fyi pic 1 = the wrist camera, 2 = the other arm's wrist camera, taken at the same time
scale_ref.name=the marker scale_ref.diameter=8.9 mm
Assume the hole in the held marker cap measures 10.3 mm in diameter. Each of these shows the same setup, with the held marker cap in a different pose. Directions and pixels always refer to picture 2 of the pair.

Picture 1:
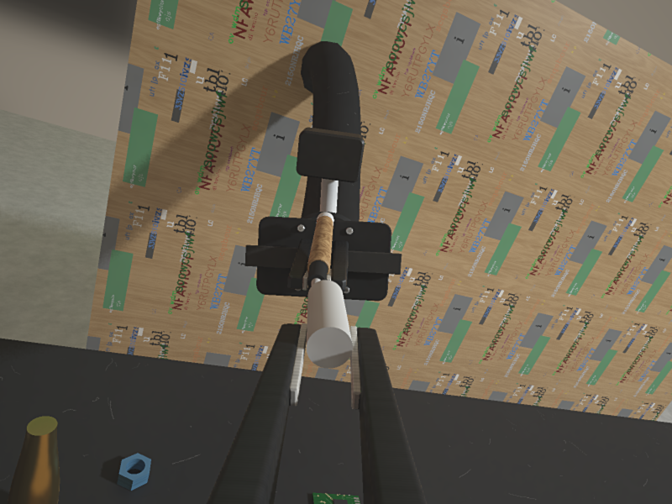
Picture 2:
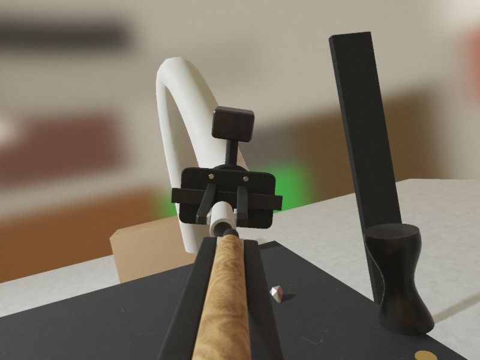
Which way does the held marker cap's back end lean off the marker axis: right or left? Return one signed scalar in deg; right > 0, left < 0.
-3.5
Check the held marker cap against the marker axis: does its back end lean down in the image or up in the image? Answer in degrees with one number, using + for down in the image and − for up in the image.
-4.0
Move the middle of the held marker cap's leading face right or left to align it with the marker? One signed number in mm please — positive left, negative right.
-4.3

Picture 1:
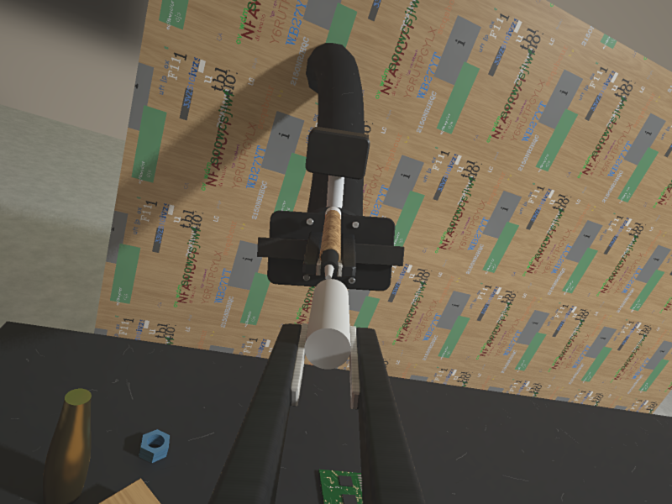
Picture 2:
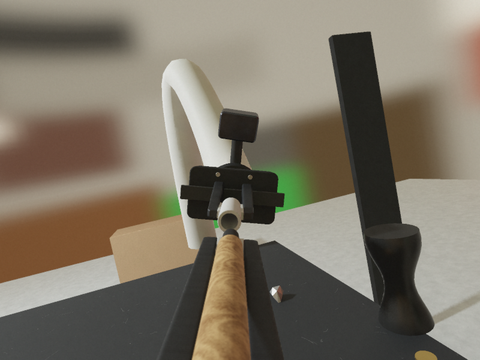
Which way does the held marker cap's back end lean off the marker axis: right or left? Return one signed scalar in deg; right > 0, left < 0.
0.4
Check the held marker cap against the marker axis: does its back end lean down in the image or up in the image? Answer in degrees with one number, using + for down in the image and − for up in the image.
-2.7
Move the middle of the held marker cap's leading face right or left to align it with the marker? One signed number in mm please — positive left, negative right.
-1.4
